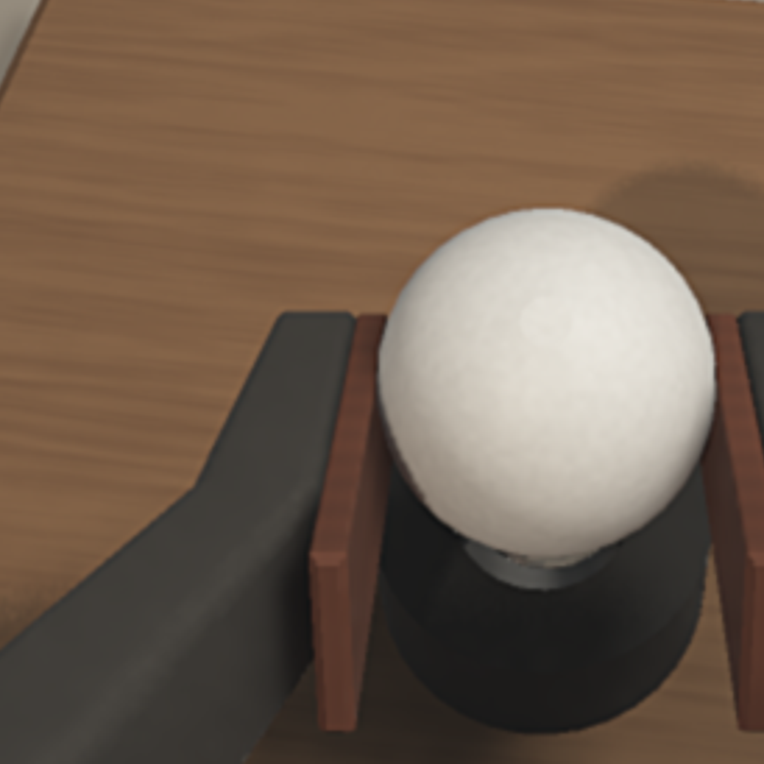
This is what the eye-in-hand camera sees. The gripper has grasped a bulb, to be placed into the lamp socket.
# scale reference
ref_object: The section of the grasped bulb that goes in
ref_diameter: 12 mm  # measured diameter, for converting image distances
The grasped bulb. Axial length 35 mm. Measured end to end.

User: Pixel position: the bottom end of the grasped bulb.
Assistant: [546, 487]
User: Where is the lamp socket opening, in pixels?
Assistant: [542, 502]
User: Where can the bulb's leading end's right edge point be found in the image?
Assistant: [626, 487]
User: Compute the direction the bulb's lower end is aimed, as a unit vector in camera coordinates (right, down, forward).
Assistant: [0.00, 0.51, 0.86]
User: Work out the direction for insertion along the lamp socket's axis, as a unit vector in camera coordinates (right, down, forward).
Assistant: [0.00, 0.70, 0.72]
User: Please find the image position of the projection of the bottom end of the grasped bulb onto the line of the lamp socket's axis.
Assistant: [542, 485]
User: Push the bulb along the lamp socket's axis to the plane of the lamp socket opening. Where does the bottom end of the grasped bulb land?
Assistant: [546, 503]
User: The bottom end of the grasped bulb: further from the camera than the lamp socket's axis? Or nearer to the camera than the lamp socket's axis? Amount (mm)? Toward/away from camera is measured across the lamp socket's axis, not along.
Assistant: 0.1 mm nearer
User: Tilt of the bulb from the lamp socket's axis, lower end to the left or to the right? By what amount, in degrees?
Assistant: 0 degrees
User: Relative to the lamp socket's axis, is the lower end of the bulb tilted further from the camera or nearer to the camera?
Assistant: further
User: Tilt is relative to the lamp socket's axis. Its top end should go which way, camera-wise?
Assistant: Away from the camera.
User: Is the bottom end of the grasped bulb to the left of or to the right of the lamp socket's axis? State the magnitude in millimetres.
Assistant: 0.3 mm right
